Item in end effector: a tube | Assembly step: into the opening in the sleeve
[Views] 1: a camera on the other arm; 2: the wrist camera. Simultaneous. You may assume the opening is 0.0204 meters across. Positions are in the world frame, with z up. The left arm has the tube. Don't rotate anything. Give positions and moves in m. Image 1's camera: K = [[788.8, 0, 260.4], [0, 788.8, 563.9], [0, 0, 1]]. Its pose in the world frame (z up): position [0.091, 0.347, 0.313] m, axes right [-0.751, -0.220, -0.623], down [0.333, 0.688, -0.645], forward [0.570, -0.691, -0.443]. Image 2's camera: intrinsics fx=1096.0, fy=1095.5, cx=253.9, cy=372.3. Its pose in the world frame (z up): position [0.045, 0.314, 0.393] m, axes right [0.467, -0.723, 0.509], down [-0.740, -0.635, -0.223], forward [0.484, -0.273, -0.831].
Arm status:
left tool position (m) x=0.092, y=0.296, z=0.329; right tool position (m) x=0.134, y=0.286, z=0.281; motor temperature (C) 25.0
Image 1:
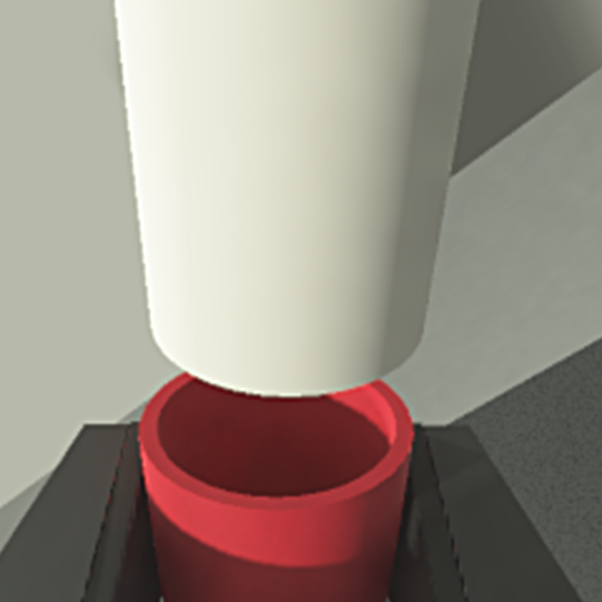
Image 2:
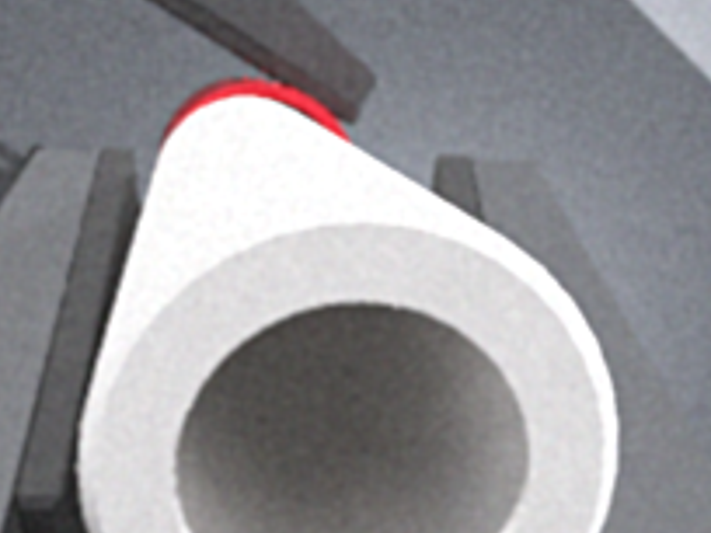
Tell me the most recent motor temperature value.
25.0 C
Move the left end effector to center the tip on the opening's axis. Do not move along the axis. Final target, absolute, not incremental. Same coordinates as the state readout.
x=0.093, y=0.293, z=0.330
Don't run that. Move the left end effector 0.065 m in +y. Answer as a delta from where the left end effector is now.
x=0.000, y=0.065, z=0.000
